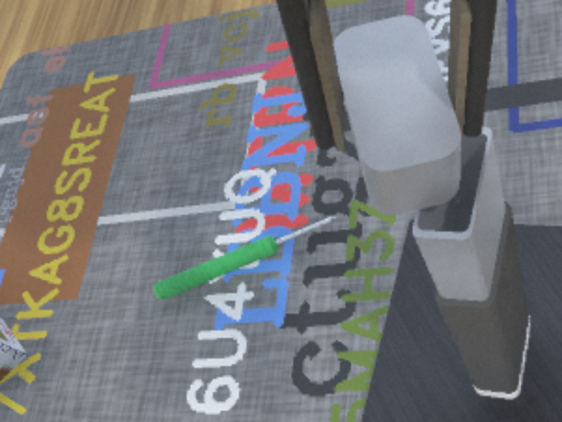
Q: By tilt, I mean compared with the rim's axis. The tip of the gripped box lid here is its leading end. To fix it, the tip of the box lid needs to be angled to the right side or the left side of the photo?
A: It needs to be angled to the right side.
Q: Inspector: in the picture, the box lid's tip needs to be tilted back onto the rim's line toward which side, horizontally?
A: Right
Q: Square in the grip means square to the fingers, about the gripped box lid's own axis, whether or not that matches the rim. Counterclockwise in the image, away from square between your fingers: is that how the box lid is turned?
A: Yes
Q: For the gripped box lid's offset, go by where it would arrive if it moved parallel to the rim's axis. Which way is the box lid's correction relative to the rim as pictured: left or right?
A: Right
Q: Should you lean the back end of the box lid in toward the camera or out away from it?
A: away
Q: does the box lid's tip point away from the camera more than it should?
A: yes
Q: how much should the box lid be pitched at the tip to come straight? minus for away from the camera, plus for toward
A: +7°
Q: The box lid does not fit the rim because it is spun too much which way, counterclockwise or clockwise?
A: counterclockwise
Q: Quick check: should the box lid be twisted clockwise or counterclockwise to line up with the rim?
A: clockwise
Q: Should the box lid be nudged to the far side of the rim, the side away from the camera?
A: No
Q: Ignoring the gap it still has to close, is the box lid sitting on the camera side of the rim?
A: No
